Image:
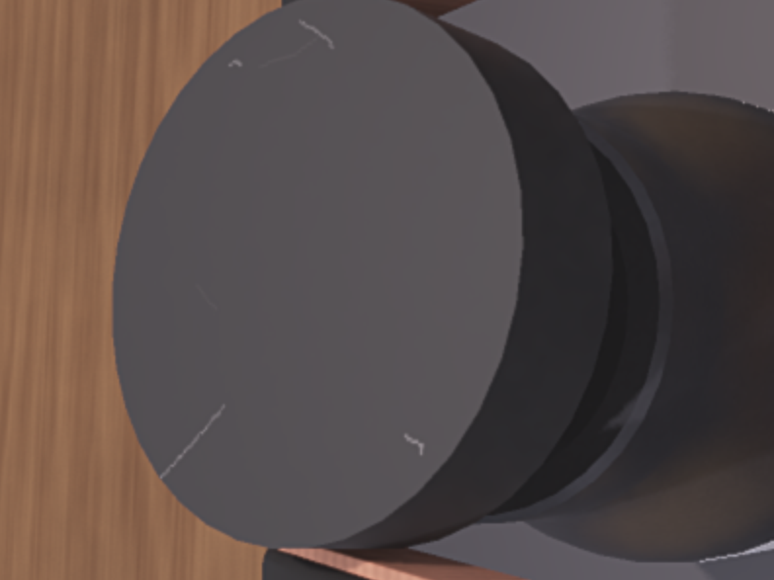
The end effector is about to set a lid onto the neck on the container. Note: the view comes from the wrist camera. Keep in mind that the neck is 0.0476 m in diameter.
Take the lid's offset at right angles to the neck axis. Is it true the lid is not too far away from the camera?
No

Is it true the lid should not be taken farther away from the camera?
Yes

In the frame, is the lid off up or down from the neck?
up

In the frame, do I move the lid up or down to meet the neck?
down

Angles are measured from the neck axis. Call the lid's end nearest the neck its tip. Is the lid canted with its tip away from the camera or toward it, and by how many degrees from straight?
Tip toward the camera, 3°

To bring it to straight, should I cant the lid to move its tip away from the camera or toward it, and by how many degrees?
Tip away from the camera, 3°

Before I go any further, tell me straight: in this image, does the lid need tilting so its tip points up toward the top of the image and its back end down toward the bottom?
Yes

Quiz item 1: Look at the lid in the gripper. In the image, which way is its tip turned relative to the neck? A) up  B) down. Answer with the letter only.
B

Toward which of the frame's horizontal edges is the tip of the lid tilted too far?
Toward the bottom edge
